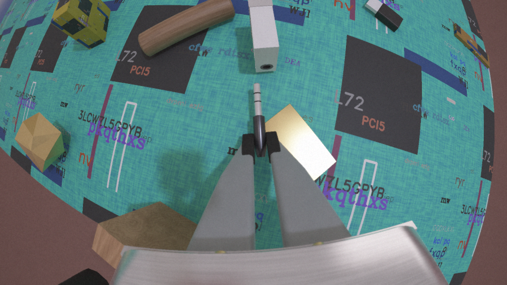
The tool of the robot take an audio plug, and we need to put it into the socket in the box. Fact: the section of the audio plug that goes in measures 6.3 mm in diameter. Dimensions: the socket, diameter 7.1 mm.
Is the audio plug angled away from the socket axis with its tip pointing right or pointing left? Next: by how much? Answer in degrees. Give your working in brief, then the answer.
Tip at [256, 83]
50 mm back along its center line: [260, 140]
If it were straight, that would be at [262, 140]
The difference has a component of 1.9 px left
At about 1.2 px/mm, that's 1.9 / 1.2 = 1.6 mm
Its rear end leans asin(1.6 / 50) = 2° that way, so its tip points right
Answer: right, 2°
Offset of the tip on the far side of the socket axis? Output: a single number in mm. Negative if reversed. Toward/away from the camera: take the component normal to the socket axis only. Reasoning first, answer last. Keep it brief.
Tip at [256, 83], socket at [266, 66]
Gap along the axis ≈ 15.9 mm
Pushed straight in, it lands at [254, 67]
Its miss has a component of 0.6 px to the near side
Scale that way ≈ 0.47 px/mm
Offset = 0.6 / 0.47 = 1.3 mm
Answer: -1.3
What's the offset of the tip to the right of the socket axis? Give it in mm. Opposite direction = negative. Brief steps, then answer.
Tip at [256, 83], socket at [266, 66]
Gap along the axis ≈ 15.9 mm
Pushed straight in, it lands at [254, 67]
Its miss has a component of 11.8 px left
Scale that way ≈ 1.11 px/mm
Offset = 11.8 / 1.11 = 10.6 mm
Answer: -10.6
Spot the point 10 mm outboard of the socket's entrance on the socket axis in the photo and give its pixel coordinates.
[267, 76]
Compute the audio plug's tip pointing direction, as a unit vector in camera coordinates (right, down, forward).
[-0.06, -0.99, 0.09]
